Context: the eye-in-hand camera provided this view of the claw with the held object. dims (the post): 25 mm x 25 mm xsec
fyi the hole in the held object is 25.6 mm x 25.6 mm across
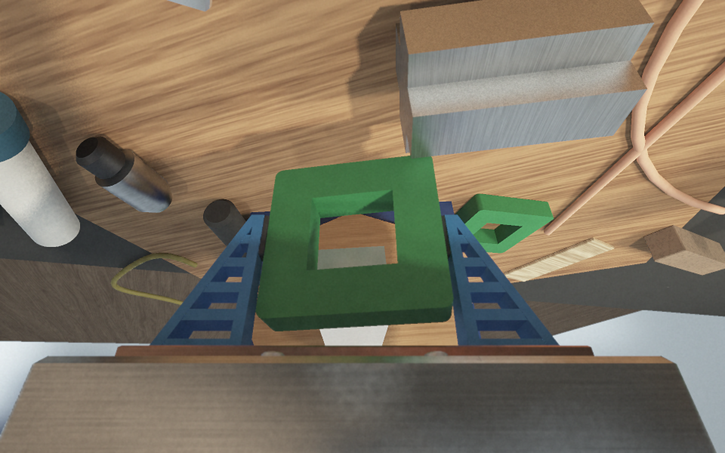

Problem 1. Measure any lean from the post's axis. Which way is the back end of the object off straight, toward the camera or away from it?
Away from the camera, by 5°.
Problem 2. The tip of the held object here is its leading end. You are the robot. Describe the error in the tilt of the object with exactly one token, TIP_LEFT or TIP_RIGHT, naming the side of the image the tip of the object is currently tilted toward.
TIP_RIGHT
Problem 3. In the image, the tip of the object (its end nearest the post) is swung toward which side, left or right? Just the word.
right
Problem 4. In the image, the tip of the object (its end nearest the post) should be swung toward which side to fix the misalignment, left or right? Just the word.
left
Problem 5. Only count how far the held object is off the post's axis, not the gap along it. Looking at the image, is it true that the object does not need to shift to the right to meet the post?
Yes
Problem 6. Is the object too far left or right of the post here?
right
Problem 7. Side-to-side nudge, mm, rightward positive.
-1.8 mm
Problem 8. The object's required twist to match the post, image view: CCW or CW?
CCW
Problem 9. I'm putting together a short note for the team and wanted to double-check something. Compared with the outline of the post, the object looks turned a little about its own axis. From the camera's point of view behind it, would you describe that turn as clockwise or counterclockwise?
Clockwise
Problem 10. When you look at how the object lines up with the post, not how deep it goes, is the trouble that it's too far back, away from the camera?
Yes
